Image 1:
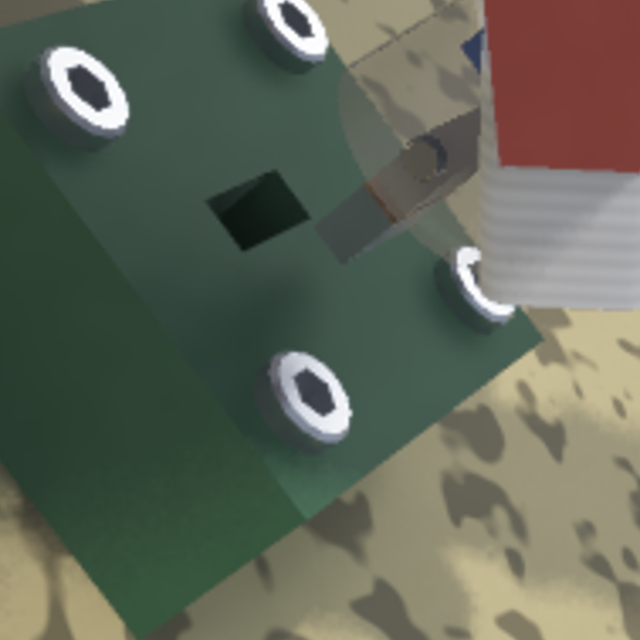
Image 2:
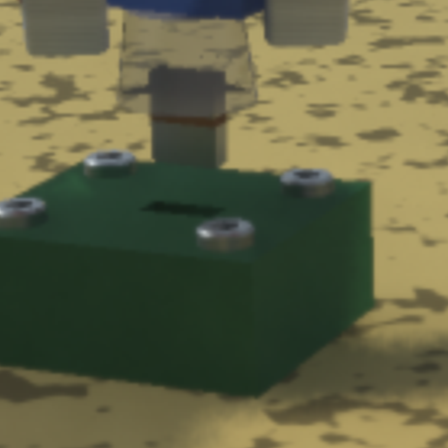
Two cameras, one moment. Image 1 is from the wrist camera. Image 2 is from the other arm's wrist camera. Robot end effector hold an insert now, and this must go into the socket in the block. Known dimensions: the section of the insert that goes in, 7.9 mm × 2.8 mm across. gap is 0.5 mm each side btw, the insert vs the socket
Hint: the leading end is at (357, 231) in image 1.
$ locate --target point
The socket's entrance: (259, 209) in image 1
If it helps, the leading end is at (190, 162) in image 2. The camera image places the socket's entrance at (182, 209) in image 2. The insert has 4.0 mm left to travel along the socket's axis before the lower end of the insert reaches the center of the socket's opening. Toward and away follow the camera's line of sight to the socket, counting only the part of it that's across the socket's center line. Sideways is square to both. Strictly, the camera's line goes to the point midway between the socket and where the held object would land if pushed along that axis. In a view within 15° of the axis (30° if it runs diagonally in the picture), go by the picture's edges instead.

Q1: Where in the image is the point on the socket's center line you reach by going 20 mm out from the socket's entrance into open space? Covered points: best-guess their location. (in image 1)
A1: (494, 14)

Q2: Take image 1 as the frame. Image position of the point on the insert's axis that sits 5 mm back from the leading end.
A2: (413, 184)

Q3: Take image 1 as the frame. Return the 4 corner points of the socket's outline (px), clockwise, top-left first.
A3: (204, 200), (275, 168), (311, 218), (243, 252)

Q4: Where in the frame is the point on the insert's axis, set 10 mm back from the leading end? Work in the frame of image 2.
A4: (186, 71)

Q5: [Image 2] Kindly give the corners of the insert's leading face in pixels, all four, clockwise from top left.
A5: (152, 161), (164, 155), (227, 162), (216, 169)

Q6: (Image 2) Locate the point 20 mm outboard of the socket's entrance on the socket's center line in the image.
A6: (171, 24)

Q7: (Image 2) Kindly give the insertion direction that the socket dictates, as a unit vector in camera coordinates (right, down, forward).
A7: [0.01, 0.90, 0.43]

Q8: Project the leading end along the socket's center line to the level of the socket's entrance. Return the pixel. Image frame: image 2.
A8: (192, 197)

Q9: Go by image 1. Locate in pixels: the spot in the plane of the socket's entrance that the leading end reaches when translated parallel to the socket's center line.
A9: (313, 266)

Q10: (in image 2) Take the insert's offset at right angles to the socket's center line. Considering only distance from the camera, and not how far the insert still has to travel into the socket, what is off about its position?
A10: It is too far from the camera

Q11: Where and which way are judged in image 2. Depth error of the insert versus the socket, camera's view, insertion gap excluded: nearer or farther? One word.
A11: farther

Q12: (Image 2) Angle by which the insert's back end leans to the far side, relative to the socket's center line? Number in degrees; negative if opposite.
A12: -1

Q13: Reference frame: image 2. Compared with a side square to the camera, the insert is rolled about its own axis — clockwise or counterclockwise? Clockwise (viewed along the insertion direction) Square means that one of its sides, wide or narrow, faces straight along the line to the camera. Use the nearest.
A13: Clockwise

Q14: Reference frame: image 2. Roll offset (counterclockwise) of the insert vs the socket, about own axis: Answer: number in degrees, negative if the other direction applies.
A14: 0

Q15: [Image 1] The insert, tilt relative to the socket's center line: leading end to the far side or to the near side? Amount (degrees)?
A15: 1 degree to the far side
